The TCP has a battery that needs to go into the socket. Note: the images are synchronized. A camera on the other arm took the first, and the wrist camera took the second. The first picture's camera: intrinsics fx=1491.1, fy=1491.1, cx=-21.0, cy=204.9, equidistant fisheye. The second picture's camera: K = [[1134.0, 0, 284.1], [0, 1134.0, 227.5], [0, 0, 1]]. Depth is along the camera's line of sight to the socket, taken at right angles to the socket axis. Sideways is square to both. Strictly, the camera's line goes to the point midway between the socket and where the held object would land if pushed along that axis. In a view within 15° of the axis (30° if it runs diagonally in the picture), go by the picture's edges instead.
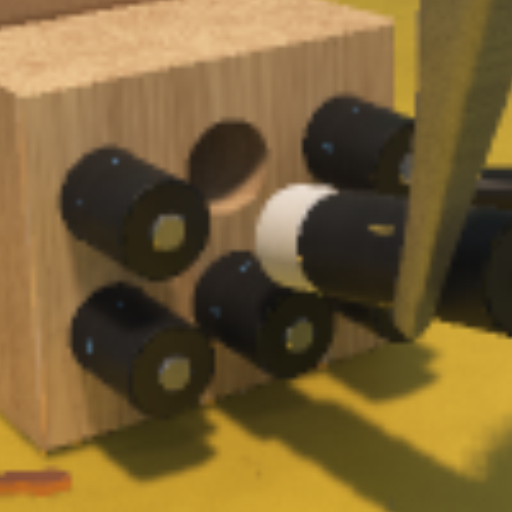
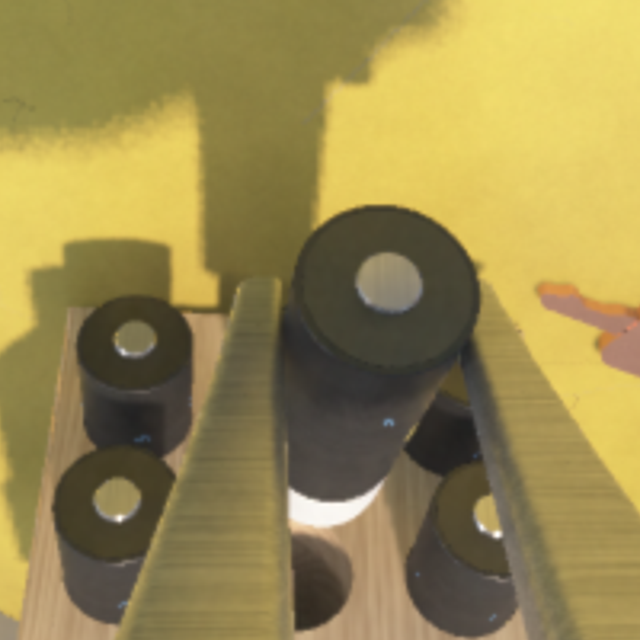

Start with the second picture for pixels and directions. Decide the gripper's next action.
Swing the battery's back end 3° left and 11° away from the camera, pivoting on its tip. Move the battery 7.1 mm toward the camera. Then guide it straight in.
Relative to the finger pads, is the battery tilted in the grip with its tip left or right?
left
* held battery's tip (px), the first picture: [297, 235]
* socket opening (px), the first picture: [228, 166]
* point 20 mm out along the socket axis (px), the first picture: [279, 190]
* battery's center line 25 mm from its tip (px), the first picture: [370, 248]
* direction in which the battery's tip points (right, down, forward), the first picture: [-0.37, -0.08, 0.93]
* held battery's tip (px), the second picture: [319, 462]
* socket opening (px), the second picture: [294, 572]
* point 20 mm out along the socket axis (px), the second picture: [304, 524]
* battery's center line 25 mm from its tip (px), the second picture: [337, 414]
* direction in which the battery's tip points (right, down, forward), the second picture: [-0.08, 0.46, 0.88]
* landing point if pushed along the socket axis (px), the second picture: [303, 536]
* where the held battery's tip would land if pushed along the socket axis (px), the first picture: [222, 197]
